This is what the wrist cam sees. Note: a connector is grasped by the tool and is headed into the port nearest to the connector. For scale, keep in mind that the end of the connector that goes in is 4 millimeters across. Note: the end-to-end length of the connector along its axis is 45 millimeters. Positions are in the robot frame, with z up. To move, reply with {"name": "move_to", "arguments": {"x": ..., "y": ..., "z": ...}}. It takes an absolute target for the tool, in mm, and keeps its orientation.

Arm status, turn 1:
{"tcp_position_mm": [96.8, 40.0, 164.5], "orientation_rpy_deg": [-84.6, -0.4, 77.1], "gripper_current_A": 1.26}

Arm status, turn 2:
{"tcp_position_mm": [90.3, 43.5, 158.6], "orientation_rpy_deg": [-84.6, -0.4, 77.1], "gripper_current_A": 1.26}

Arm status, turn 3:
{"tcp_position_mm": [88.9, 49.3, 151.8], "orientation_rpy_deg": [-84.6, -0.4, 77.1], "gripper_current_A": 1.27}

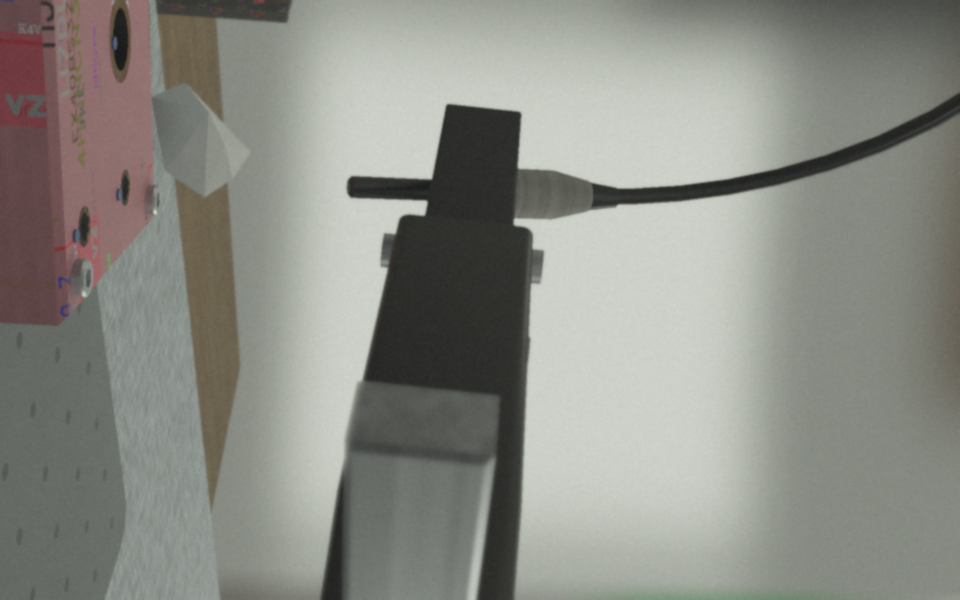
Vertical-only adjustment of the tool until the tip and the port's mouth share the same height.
{"name": "move_to", "arguments": {"x": 88.9, "y": 49.3, "z": 114.6}}

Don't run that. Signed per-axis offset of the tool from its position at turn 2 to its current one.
[-1.4, 5.8, -6.8]

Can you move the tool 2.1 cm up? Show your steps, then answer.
Now at [88.9, 49.3, 151.8]
Move by [0.0, 0.0, 21.0]
x: 88.9 + 0.0 = 88.9
y: 49.3 + 0.0 = 49.3
z: 151.8 + 21.0 = 172.8
Answer: {"name": "move_to", "arguments": {"x": 88.9, "y": 49.3, "z": 172.8}}
